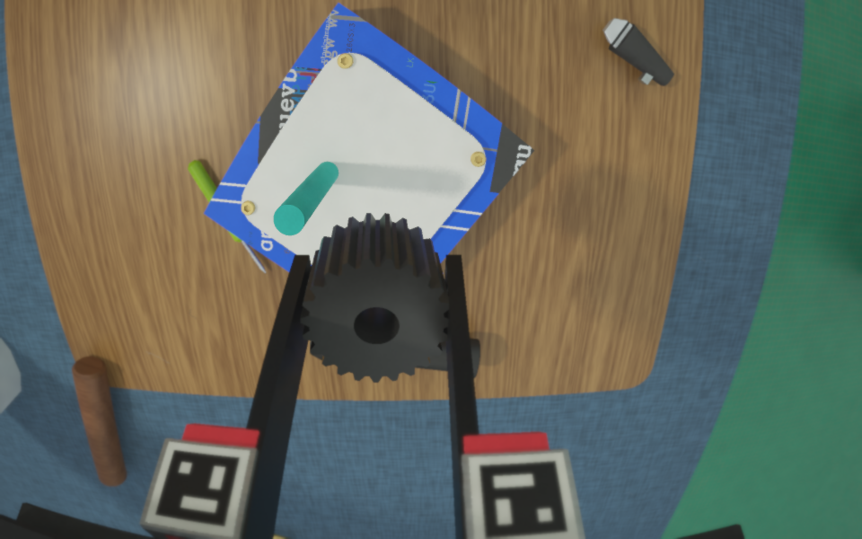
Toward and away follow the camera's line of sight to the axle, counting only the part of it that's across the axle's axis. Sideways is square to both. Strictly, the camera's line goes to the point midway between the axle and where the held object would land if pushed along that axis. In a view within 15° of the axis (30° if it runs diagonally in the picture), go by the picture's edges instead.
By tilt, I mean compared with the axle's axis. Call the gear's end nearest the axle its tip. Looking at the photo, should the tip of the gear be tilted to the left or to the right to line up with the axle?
To the right.

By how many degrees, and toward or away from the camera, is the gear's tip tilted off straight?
3.1 degrees, toward the camera.

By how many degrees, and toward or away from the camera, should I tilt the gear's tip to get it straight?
3.1 degrees, away from the camera.

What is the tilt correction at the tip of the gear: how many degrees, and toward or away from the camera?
3.1° away from the camera

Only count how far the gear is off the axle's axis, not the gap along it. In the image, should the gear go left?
Yes

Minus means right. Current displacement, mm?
-26.3 mm
